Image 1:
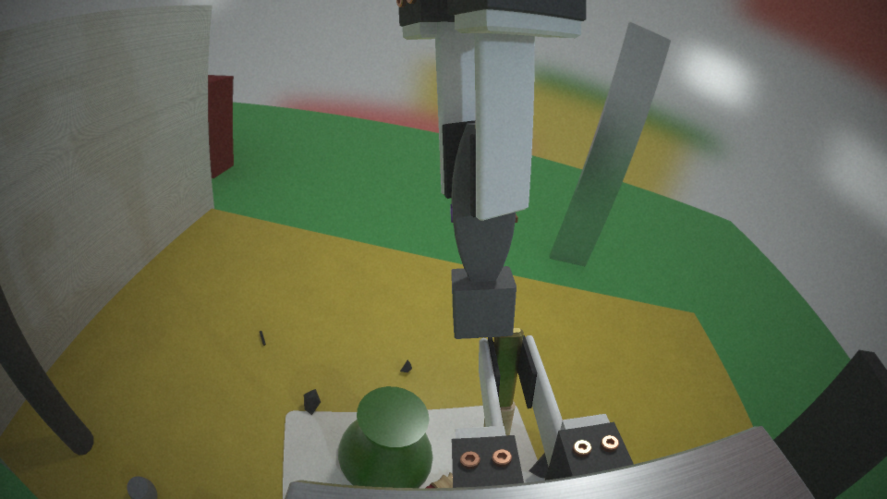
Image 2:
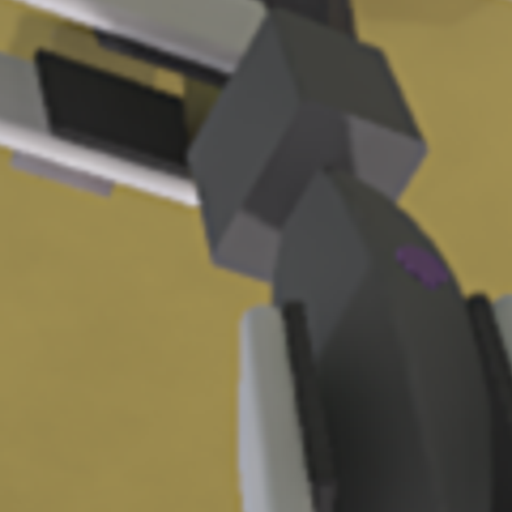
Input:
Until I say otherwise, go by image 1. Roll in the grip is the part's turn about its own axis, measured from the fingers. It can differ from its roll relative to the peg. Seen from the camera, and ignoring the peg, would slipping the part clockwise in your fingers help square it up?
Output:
No
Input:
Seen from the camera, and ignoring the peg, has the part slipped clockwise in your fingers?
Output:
Yes
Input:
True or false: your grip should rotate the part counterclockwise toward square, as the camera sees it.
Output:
True
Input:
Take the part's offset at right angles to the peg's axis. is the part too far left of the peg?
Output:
yes
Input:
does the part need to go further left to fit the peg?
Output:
no
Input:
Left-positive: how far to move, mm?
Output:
-10.5 mm
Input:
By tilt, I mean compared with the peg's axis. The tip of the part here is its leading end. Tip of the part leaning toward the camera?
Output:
Yes
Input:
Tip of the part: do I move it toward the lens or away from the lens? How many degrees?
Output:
Away from the lens, 4°
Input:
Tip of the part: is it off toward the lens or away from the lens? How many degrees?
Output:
Toward the lens, 4°
